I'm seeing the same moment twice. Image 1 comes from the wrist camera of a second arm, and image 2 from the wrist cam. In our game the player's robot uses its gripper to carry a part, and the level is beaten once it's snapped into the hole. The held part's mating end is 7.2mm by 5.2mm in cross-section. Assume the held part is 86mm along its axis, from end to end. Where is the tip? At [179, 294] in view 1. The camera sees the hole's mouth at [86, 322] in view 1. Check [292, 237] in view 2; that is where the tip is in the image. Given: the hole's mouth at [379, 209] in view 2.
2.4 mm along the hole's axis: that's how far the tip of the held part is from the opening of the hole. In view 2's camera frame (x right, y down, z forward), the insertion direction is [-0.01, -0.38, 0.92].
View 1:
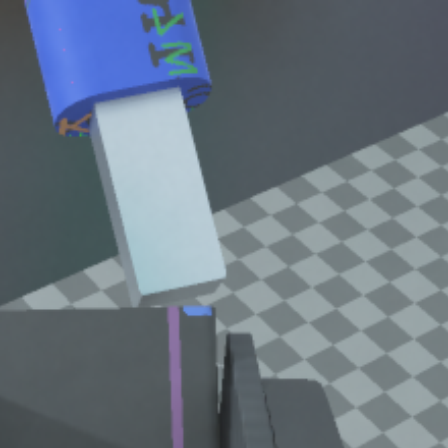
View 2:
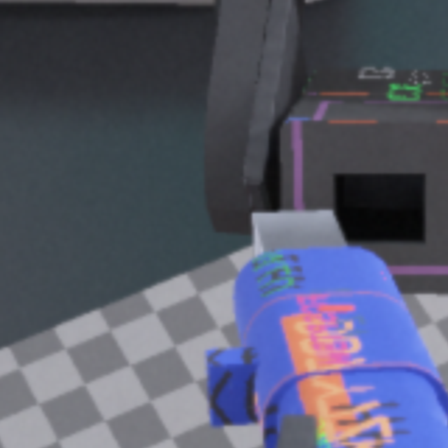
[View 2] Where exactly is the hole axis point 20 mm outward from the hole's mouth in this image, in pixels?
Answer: [370, 258]
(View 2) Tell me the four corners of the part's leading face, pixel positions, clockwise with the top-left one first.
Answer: [251, 211], [331, 209], [331, 263], [253, 266]
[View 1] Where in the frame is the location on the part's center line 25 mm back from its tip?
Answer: [108, 8]
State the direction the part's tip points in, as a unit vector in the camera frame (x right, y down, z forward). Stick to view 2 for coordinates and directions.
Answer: [-0.20, -0.47, 0.86]
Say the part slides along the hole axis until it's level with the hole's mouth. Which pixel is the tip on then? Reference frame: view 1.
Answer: [180, 324]
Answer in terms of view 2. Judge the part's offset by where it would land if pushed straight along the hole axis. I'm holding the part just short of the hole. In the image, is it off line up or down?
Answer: down
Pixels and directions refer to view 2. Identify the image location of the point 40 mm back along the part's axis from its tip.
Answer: [354, 415]
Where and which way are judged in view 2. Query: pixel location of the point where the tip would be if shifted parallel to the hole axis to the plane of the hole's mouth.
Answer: [294, 232]
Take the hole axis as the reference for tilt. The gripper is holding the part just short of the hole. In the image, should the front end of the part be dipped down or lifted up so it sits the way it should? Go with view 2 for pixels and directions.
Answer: down
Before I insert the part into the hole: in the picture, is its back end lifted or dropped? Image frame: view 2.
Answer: Dropped
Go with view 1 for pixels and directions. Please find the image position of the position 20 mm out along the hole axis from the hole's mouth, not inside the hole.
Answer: [78, 71]
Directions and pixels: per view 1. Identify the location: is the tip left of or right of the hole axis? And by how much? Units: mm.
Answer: Right, 7.5 mm
